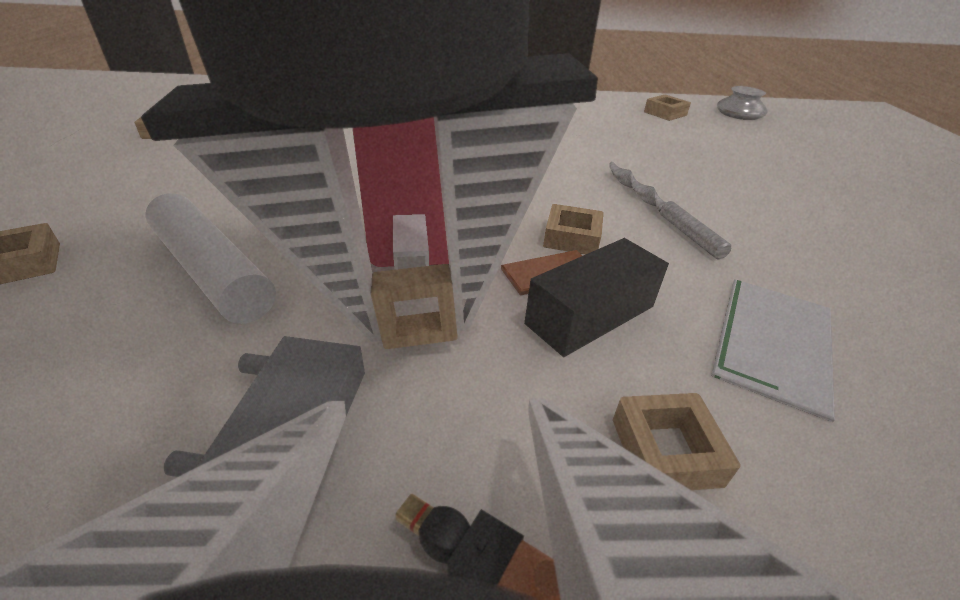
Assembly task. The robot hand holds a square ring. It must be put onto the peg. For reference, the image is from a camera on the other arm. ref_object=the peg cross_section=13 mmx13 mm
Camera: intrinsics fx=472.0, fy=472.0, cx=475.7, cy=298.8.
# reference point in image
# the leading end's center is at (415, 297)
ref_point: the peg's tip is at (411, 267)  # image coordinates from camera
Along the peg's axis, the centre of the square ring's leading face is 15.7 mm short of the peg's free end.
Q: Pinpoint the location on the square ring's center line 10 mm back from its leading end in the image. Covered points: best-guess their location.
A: (416, 316)
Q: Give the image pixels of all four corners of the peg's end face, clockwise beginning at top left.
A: (397, 257), (425, 255), (426, 278), (398, 279)
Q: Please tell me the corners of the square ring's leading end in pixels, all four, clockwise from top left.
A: (371, 271), (449, 262), (454, 320), (384, 328)
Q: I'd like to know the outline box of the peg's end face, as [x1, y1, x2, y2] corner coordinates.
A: [397, 255, 426, 279]
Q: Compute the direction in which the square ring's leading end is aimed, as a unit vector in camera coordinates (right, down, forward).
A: [-0.13, -0.63, 0.76]
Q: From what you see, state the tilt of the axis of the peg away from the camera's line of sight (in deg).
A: 35
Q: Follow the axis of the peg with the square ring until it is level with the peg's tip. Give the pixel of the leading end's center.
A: (413, 271)
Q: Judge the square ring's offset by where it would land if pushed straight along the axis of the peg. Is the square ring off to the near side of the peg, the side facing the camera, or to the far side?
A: far
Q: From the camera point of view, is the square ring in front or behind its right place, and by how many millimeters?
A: Behind, 1.4 mm
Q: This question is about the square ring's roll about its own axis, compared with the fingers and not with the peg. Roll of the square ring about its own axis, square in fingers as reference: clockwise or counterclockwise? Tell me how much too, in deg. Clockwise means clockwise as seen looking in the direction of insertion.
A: 0°
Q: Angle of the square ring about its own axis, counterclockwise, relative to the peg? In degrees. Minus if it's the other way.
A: 5
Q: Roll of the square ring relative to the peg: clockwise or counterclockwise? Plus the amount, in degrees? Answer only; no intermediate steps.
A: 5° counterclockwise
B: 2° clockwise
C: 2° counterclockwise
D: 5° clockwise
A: A
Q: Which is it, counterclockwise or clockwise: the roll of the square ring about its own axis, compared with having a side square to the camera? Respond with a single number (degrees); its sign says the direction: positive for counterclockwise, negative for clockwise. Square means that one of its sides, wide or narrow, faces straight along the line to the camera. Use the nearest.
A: 5
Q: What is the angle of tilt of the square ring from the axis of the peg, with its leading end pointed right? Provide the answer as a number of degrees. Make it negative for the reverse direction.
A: 0
